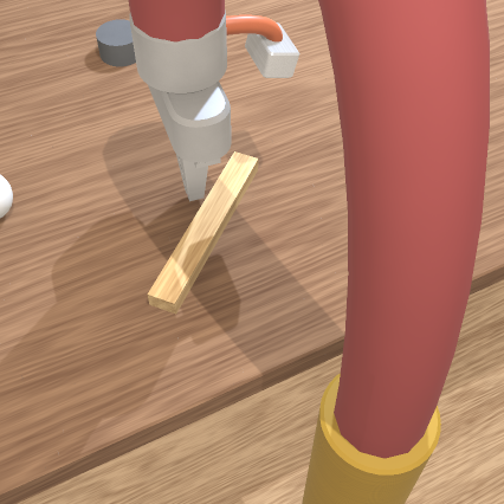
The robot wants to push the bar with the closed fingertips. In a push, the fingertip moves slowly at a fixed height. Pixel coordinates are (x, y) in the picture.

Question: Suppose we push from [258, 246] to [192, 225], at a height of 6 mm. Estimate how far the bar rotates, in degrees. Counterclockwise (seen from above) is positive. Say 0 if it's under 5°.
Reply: -18
